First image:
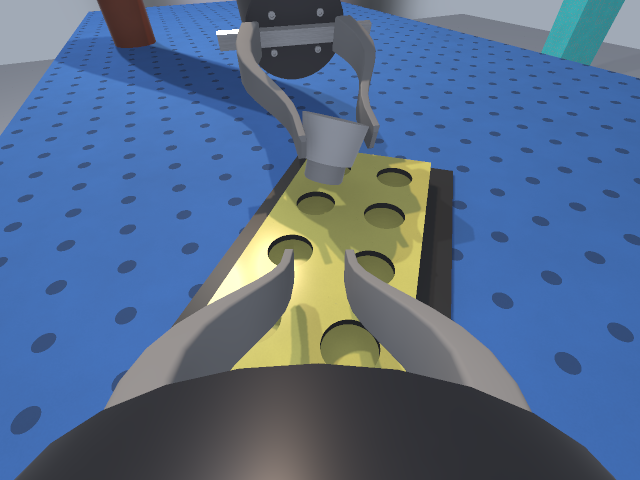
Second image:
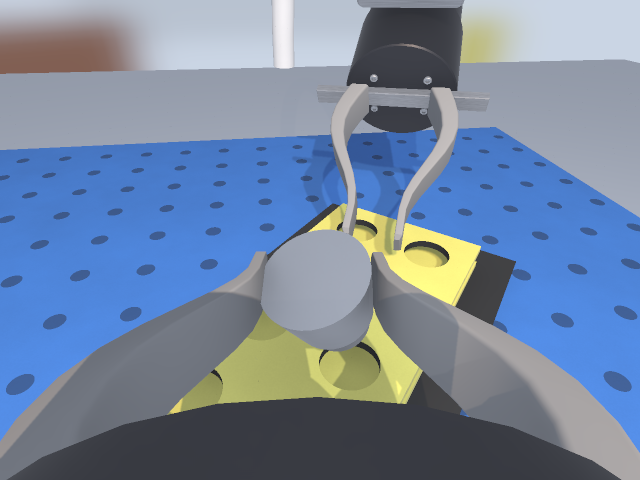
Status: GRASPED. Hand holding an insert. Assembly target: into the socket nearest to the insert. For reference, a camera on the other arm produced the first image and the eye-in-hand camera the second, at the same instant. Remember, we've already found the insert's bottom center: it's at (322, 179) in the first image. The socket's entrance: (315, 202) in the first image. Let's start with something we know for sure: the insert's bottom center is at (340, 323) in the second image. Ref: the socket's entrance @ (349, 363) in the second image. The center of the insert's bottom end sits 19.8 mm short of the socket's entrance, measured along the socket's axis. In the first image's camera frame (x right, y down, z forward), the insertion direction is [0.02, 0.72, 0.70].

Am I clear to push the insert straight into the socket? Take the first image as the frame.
No. Tilt the insert's upper end 13 deg left and 20 deg to the near side, pivoting on its bottom. Move the insert 0.005 m left and 0.002 m to the far side. Then guide it straight in.
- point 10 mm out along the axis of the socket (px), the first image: (315, 190)
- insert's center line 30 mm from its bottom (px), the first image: (333, 128)
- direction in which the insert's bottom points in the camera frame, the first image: [-0.21, 0.89, 0.40]
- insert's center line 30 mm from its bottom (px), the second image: (318, 284)
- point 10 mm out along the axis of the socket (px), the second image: (350, 347)
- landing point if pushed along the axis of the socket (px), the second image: (339, 356)
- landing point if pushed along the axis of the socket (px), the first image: (323, 204)

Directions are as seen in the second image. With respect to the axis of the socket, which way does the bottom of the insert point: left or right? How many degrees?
right, 16 deg

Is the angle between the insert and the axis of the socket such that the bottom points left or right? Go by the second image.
right
